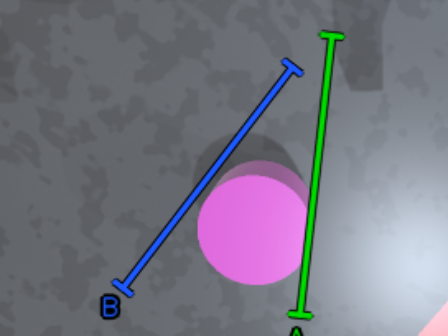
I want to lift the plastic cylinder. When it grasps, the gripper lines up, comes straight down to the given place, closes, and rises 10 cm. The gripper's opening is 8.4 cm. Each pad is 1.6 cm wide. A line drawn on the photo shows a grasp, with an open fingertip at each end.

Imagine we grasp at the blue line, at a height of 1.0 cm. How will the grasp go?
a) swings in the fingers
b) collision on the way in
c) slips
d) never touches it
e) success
c
